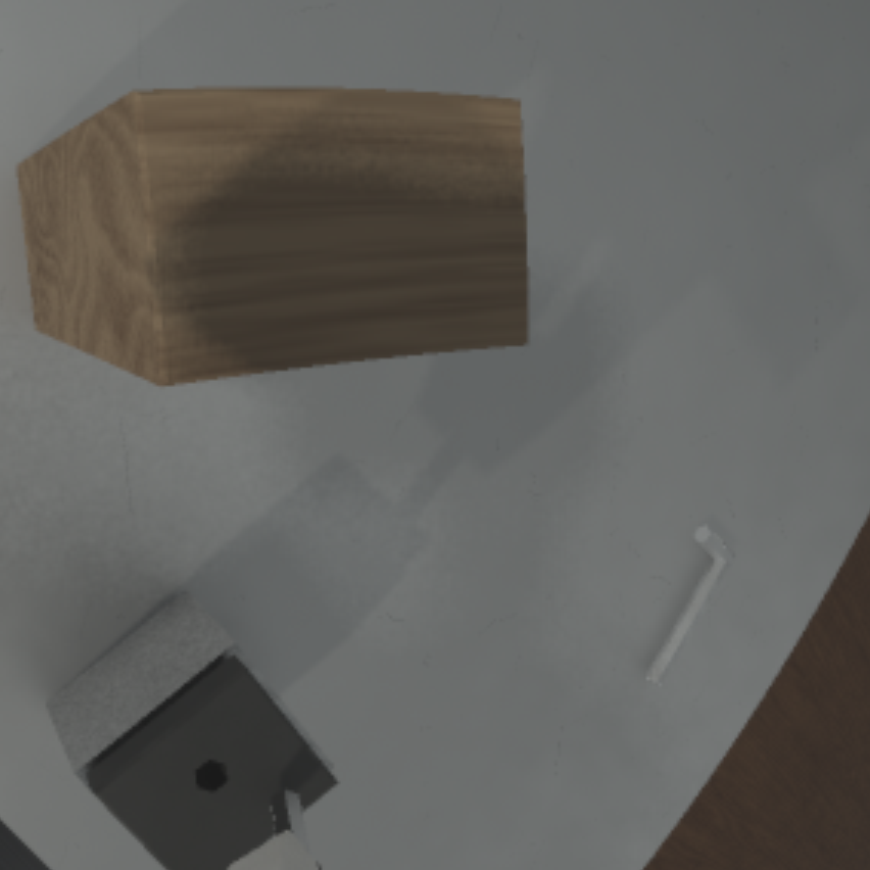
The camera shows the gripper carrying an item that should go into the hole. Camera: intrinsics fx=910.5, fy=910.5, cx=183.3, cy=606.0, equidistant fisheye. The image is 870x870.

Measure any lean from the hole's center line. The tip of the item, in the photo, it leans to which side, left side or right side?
right

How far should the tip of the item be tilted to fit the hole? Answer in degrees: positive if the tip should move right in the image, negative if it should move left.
-11.8°

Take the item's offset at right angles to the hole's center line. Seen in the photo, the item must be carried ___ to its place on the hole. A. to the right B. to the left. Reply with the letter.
B

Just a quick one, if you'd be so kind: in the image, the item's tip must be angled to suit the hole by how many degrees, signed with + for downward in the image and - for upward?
+6.1°

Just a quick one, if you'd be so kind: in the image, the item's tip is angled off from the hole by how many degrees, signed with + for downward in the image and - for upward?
-6.1°

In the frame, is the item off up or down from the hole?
down

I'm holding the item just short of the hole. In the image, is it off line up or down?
down

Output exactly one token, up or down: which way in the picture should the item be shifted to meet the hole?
up
